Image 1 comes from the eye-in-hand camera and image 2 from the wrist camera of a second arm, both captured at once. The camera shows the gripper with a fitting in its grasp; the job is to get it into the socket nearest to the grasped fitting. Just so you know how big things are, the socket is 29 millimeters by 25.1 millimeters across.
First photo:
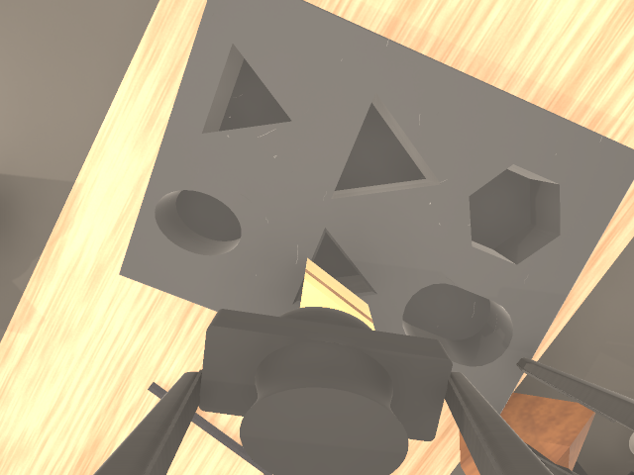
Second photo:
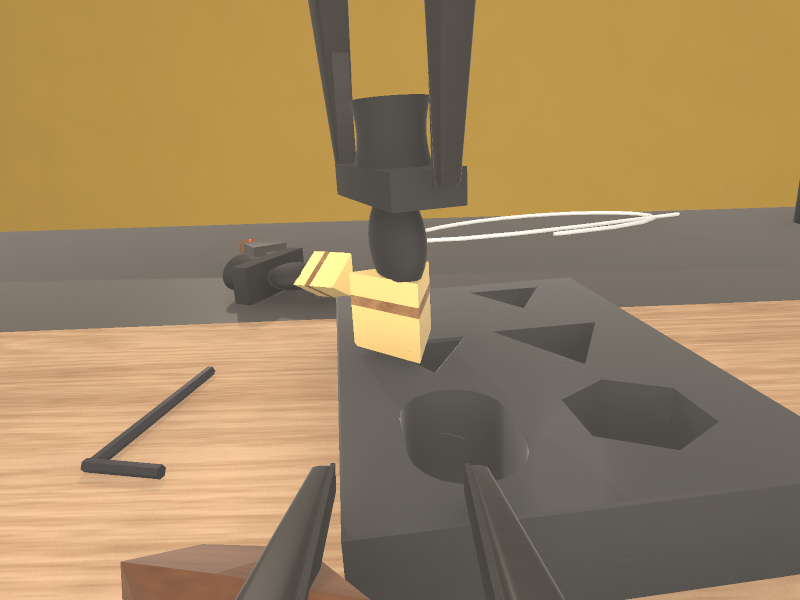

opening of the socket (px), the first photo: (331, 276)
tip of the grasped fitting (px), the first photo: (323, 296)
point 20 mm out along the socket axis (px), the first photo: (332, 294)
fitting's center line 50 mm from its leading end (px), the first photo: (324, 364)
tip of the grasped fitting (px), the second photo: (402, 346)
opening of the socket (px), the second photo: (425, 350)
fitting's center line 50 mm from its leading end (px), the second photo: (394, 197)
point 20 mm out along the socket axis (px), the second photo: (423, 294)
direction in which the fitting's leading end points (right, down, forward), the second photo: [0.05, 0.95, 0.30]
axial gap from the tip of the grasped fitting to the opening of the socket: 2.1 mm
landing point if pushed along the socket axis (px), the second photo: (402, 352)
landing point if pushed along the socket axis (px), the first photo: (323, 294)
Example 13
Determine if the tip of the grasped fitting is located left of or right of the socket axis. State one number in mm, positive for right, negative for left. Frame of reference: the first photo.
-3.2
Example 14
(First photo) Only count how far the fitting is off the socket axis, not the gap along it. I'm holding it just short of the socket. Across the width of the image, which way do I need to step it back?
To the right.
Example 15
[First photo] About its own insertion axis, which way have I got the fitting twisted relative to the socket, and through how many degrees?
Counterclockwise, through 14 degrees.
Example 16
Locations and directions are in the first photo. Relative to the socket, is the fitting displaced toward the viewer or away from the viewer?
Away from the viewer
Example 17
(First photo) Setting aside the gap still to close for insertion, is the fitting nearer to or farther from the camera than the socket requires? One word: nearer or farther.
farther
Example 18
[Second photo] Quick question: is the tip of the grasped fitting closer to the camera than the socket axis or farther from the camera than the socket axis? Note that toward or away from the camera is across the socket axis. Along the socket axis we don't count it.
closer
